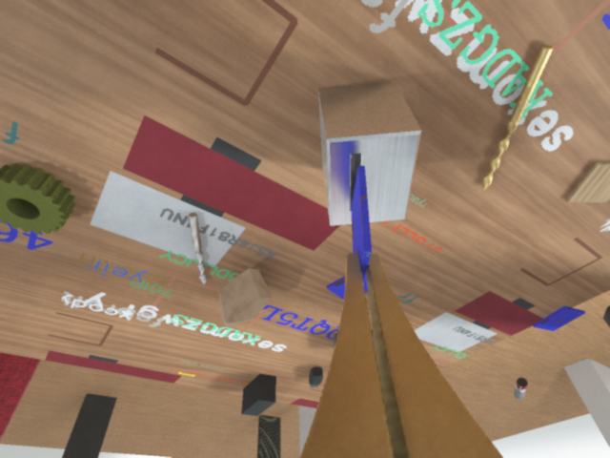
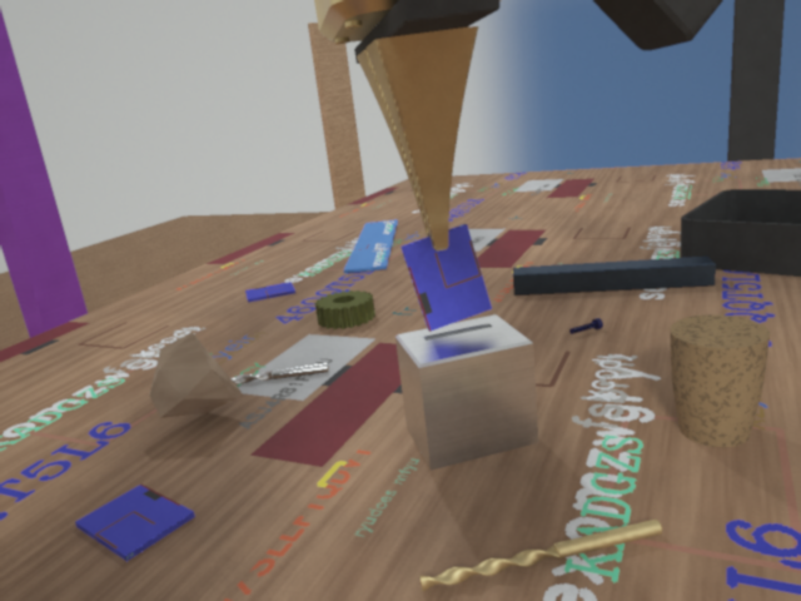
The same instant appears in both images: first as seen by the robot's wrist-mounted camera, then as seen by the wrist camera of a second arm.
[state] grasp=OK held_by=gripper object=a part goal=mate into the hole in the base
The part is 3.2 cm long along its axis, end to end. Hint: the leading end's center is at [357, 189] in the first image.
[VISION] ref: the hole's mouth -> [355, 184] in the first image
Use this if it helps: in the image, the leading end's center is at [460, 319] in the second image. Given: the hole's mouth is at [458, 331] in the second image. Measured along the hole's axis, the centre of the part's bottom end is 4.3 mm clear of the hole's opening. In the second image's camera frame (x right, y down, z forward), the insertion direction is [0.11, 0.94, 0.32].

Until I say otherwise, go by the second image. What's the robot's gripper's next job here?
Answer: Tilt the part's rear end 11 deg right, pivoting on its leading end. Roll it 4 deg counterclockwise, as seen from its rear end. Shift the part 0.10 cm left. Then guide it straight in.
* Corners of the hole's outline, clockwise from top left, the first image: [351, 154], [361, 153], [359, 209], [350, 210]
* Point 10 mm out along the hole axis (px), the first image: [359, 202]
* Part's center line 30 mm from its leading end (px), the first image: [362, 266]
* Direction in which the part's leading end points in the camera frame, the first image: [0.03, -0.83, 0.55]
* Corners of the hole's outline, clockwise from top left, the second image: [423, 336], [489, 323], [493, 326], [426, 340]
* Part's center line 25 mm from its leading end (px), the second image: [439, 254]
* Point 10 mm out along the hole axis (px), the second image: [456, 305]
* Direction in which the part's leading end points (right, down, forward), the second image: [0.30, 0.91, 0.27]
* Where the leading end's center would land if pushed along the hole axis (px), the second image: [461, 331]
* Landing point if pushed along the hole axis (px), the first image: [355, 181]
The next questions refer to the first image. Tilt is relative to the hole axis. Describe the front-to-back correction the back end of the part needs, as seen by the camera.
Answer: Leaning toward the camera
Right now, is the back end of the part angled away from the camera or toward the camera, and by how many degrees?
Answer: Away from the camera, 9 degrees
